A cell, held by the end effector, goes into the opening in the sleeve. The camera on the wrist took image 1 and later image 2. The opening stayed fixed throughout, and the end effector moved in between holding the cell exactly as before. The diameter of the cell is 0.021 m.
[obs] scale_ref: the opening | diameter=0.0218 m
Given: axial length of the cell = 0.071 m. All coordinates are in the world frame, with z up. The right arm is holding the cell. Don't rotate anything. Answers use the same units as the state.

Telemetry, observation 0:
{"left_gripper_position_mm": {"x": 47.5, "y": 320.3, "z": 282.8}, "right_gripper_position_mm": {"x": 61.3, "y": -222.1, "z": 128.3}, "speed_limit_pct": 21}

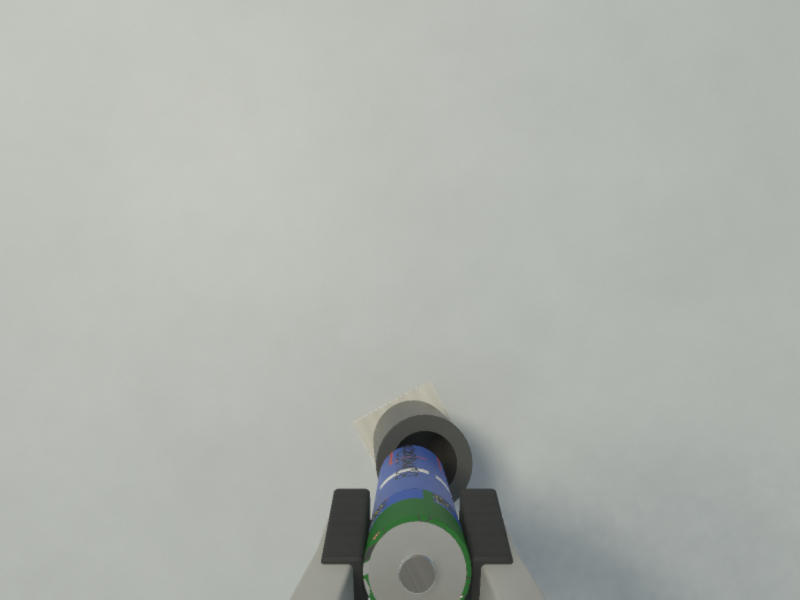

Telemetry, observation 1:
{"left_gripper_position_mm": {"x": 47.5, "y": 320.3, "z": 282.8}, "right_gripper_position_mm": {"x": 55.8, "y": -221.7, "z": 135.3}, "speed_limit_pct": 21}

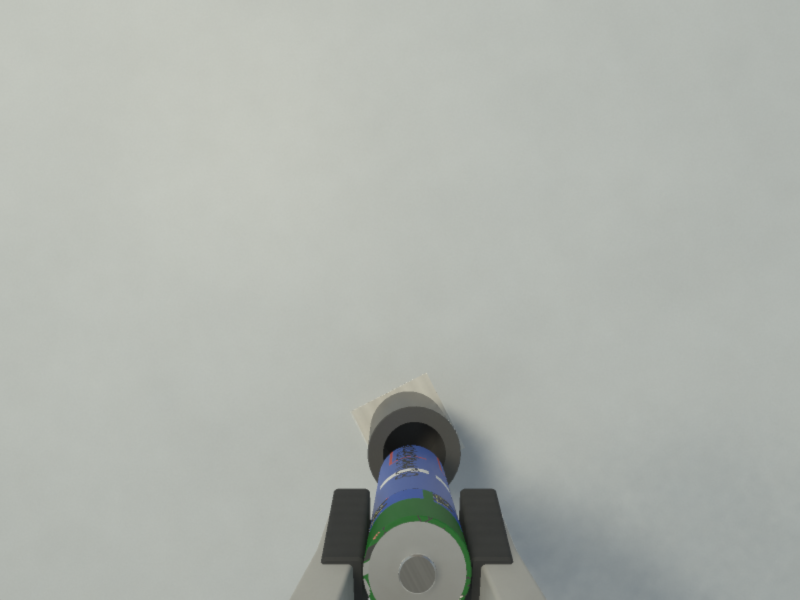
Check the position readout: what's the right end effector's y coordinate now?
-221.7
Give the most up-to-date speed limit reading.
21%
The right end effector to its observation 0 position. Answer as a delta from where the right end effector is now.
{"x": 5.5, "y": -0.4, "z": -7.0}
